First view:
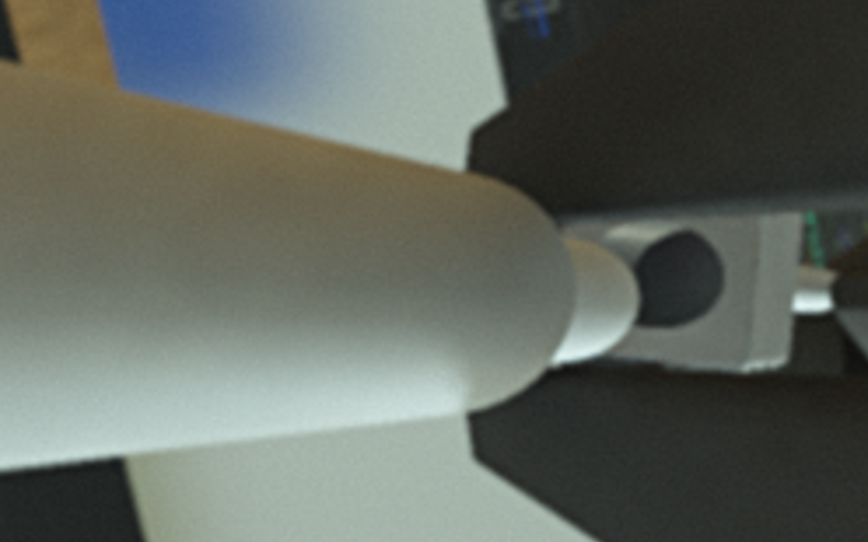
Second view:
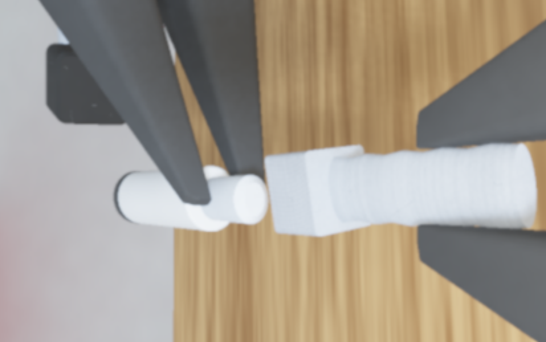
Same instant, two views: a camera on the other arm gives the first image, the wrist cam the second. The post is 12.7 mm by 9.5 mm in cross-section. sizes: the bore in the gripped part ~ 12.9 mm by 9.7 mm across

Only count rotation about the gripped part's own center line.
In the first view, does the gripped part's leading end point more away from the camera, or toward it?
Toward
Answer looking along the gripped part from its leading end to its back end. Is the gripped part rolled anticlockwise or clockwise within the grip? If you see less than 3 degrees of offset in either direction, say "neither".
Clockwise
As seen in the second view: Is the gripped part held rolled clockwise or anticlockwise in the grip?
Anticlockwise
